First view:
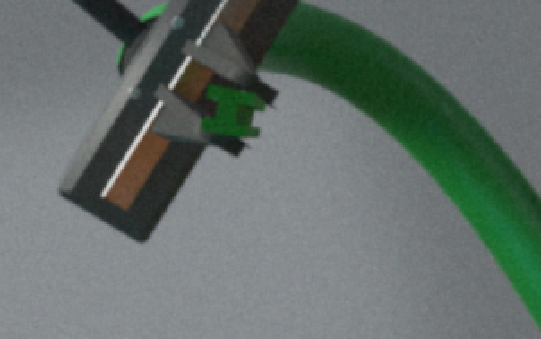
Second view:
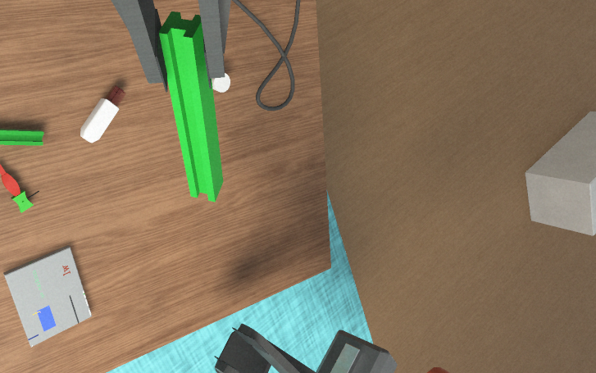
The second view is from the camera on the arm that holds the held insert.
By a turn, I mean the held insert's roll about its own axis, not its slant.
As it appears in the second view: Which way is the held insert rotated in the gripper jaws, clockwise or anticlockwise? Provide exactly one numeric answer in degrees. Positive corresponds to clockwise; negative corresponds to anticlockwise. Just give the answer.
20.2
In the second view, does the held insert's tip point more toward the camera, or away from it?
Away
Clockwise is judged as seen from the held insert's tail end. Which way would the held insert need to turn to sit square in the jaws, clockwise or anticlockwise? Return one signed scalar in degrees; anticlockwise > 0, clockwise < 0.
20.2
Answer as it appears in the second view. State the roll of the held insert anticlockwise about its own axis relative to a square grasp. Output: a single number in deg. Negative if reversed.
-20.2
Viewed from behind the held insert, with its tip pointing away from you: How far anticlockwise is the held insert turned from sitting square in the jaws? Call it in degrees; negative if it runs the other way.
-20.2
